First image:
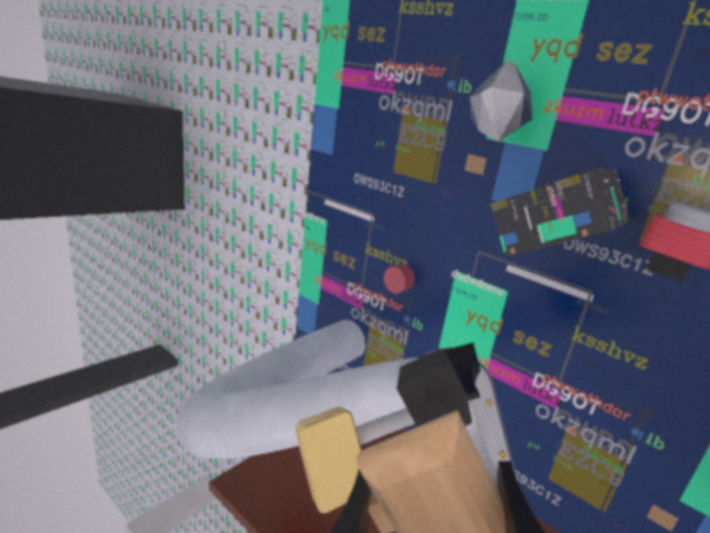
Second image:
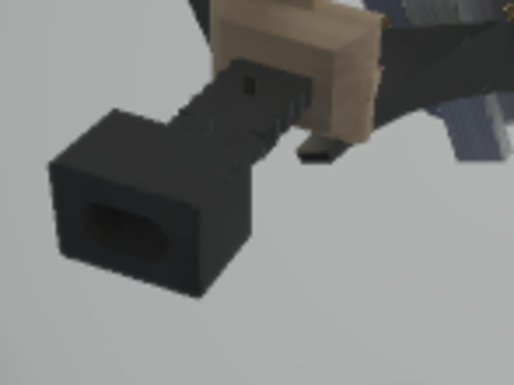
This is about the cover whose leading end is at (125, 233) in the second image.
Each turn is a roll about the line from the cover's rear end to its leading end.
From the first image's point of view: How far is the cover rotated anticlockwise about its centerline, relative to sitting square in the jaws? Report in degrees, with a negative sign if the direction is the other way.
24.2
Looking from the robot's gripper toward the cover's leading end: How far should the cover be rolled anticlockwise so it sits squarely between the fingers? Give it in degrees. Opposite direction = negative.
-24.2
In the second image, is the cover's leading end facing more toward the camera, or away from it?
Toward
